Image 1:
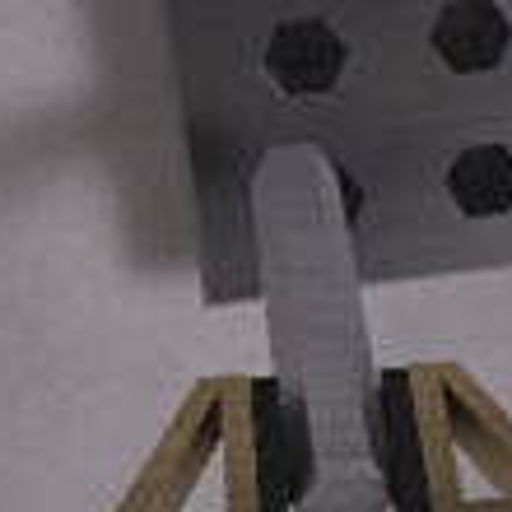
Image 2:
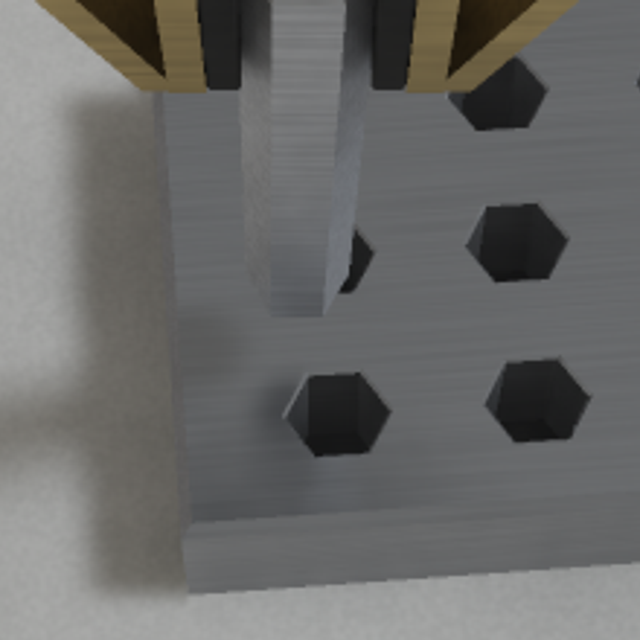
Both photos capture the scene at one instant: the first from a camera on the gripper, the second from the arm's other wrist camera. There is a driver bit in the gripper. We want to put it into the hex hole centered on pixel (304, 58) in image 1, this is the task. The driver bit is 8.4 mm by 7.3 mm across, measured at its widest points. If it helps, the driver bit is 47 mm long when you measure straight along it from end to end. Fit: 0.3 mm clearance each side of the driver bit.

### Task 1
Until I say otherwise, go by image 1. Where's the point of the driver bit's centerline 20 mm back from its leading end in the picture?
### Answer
(311, 293)
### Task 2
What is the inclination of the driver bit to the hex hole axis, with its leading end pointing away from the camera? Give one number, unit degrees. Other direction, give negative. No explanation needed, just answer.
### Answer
-12
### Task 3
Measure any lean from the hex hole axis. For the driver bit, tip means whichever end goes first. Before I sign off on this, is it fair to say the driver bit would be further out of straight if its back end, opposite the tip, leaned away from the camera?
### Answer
Yes
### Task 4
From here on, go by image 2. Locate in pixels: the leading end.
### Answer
(297, 276)
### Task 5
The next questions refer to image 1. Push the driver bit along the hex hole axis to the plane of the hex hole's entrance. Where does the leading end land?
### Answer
(287, 144)
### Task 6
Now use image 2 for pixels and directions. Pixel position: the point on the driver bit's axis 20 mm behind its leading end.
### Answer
(301, 162)
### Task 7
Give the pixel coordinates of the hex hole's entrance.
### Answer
(322, 253)
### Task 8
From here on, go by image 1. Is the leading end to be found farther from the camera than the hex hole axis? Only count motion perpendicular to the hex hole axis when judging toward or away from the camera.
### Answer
Yes
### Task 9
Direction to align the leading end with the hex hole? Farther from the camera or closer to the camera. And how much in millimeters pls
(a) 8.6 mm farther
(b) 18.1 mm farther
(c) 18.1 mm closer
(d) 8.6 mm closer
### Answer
d
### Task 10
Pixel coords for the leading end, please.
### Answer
(292, 175)
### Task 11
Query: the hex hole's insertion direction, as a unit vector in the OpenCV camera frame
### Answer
[-0.02, -0.43, 0.90]
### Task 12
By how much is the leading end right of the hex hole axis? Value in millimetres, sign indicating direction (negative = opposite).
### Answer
-3.5
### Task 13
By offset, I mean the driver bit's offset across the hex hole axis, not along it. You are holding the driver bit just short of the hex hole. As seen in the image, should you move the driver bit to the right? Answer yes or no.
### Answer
Yes
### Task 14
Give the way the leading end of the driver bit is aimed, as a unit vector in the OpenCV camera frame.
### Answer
[-0.05, -0.62, 0.79]
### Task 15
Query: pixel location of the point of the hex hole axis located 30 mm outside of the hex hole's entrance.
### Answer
(327, 150)
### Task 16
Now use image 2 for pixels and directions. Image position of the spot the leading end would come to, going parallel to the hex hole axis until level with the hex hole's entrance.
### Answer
(297, 343)
